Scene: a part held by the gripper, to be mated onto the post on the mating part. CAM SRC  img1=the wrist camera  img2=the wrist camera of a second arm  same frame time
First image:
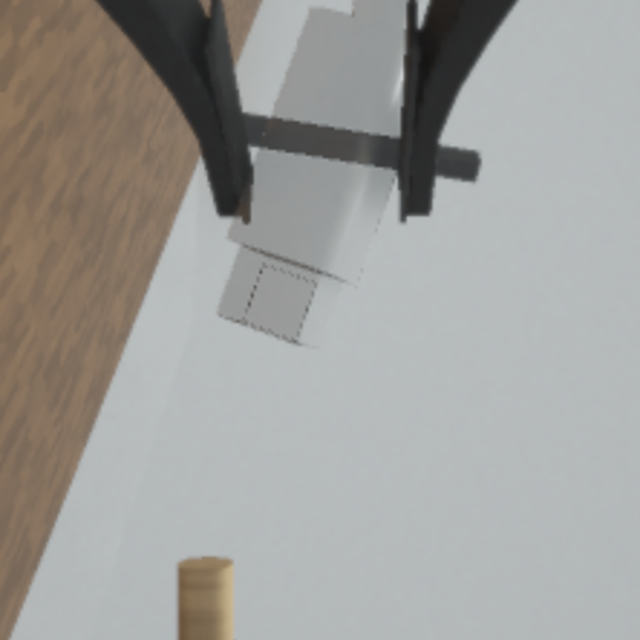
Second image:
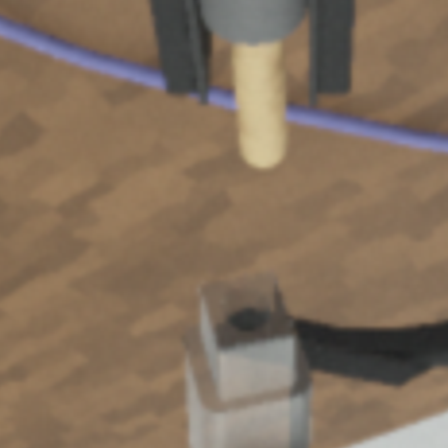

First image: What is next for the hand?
Swing the part's back end 20 degrees left, pivoting on its leading end. Turn it 16 degrees counterclockwise, as seen from its back end. Shift the part 8.0 mm left and 1.9 mm to the near side. Then slide it straight on.

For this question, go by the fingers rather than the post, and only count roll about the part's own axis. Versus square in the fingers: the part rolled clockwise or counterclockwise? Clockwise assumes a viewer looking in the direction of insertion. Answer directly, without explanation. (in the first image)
Clockwise
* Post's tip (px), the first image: (205, 563)
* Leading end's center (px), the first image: (268, 332)
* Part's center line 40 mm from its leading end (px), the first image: (370, 49)
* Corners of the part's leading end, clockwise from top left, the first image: (213, 314), (243, 321), (321, 350), (297, 345)
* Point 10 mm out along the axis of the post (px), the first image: (205, 482)
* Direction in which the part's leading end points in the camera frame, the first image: [-0.33, 0.94, -0.07]
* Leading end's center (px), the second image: (246, 308)
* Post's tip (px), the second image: (263, 139)
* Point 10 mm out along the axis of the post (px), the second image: (266, 183)
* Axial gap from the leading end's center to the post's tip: 28.7 mm
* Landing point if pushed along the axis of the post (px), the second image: (234, 200)
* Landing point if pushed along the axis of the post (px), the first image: (269, 555)
